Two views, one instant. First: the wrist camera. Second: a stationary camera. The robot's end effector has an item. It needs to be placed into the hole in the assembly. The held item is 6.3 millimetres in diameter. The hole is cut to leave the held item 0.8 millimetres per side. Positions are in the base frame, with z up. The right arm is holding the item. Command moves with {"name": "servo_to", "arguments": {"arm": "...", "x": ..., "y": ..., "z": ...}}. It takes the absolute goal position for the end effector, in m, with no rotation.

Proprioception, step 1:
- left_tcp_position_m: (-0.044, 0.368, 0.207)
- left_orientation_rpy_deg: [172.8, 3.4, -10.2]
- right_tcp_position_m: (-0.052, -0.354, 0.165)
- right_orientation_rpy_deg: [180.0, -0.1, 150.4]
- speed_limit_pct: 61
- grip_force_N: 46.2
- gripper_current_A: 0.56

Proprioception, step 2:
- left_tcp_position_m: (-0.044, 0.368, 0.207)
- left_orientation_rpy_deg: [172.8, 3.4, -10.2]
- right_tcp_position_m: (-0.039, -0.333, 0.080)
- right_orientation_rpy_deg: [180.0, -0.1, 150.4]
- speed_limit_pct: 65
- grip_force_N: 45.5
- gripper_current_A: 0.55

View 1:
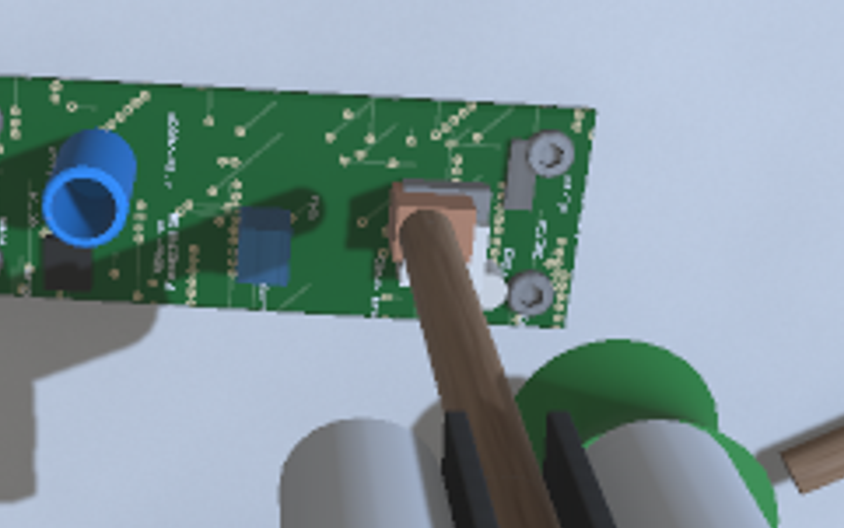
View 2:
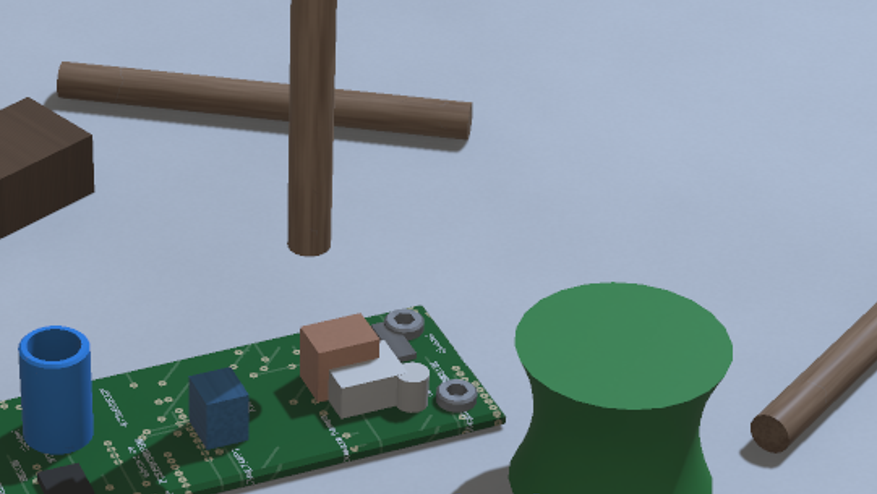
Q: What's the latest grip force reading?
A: 45.5 N
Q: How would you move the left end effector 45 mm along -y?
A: {"name": "servo_to", "arguments": {"arm": "left", "x": -0.044, "y": 0.323, "z": 0.207}}
